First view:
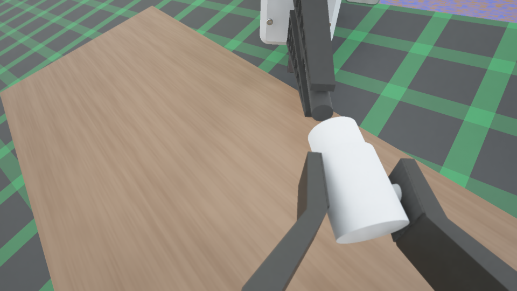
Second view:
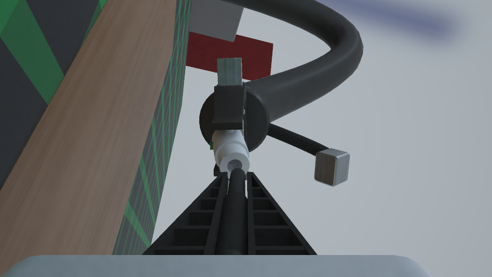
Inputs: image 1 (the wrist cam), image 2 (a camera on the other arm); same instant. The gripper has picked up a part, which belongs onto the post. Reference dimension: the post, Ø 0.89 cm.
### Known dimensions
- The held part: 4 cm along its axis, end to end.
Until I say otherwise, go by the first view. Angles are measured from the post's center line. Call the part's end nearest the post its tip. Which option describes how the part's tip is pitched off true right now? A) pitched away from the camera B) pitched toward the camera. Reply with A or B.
B
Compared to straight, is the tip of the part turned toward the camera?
Yes
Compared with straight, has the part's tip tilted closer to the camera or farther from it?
Closer to the camera.
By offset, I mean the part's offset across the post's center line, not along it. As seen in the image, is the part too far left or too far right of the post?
Too far right
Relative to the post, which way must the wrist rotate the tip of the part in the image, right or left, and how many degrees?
Right, 9 degrees
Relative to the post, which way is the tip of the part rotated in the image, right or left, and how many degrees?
Left, 9 degrees
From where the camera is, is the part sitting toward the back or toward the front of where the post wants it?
back
